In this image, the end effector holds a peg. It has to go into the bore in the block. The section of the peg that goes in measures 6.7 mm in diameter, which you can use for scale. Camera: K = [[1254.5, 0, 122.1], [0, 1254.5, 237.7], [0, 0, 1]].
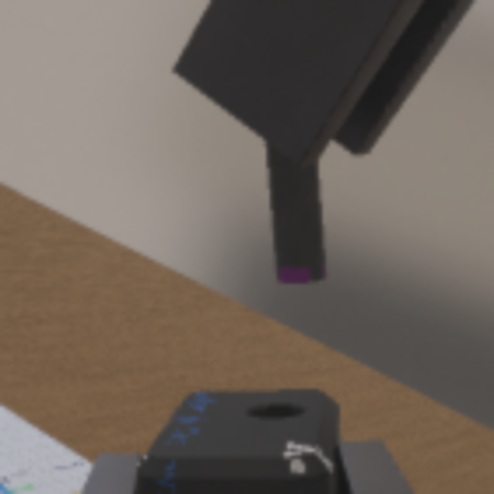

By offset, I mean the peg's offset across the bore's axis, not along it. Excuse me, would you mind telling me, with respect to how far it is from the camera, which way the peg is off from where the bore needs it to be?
Too far from the camera
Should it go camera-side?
Yes.
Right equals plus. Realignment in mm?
-4 mm
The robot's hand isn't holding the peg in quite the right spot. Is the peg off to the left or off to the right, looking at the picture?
It's off to the right.
